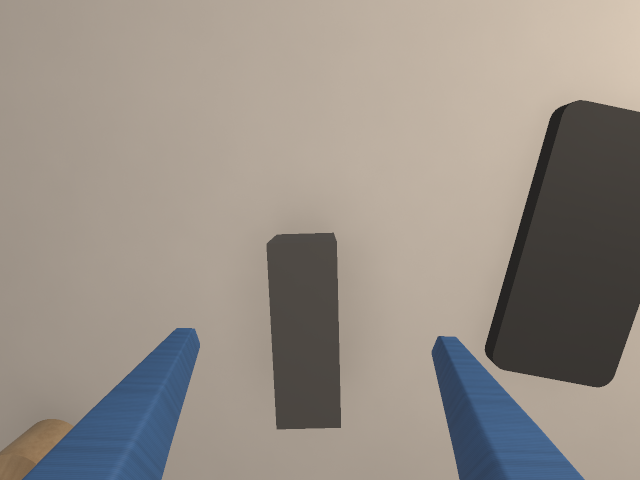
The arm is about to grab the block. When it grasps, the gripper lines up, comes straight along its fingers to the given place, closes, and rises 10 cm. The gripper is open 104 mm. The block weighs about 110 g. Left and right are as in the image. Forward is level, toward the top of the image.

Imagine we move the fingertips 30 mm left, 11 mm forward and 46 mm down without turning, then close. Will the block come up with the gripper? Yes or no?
Yes

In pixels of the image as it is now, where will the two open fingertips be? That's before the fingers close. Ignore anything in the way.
(174, 283) and (354, 289)
